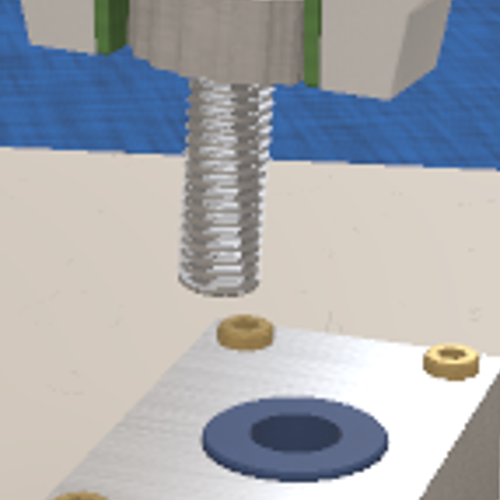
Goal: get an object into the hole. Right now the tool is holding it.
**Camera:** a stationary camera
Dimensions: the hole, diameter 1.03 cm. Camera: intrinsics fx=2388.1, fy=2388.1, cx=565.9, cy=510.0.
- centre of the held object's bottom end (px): x=218, y=282
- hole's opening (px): x=295, y=433
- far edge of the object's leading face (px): x=218, y=266
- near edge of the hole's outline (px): x=296, y=452
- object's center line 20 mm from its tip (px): x=229, y=122
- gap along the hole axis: 7 mm
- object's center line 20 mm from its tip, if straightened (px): x=217, y=120
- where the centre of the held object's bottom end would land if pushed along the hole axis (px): x=218, y=332

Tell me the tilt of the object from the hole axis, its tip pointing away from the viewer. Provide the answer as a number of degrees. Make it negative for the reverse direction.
1

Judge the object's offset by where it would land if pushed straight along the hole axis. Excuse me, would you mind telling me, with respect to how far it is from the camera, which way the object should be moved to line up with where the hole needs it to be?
Nearer the camera

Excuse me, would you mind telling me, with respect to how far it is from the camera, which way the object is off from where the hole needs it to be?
Too far from the camera

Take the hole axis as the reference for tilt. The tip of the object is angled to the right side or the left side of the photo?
It is angled to the left side.

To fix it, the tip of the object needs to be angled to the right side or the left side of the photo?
It needs to be angled to the right side.

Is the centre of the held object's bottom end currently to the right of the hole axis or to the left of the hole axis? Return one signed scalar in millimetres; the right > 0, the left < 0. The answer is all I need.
-9

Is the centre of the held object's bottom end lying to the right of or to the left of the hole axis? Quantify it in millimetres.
9 mm left
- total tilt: 4°
